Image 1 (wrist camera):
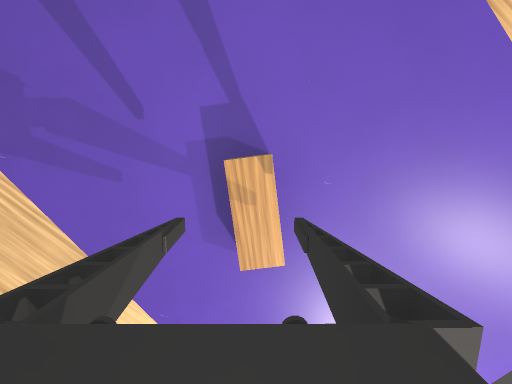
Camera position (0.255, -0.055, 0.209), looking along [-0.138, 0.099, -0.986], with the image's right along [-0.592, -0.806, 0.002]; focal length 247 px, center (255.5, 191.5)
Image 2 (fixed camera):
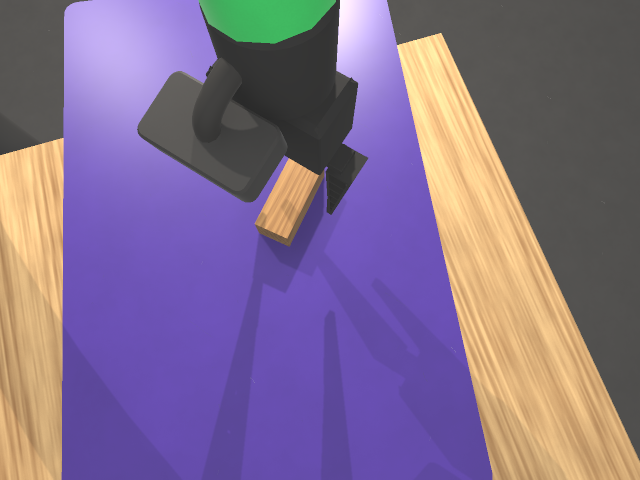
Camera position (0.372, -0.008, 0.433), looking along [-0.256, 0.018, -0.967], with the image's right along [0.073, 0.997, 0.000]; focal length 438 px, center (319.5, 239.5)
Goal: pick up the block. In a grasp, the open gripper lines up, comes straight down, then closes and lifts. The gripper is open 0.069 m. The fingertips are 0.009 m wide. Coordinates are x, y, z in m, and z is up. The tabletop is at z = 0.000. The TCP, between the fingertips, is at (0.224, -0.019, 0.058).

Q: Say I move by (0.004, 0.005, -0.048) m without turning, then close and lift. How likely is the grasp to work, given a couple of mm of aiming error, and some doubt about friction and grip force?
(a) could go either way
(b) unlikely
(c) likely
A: a
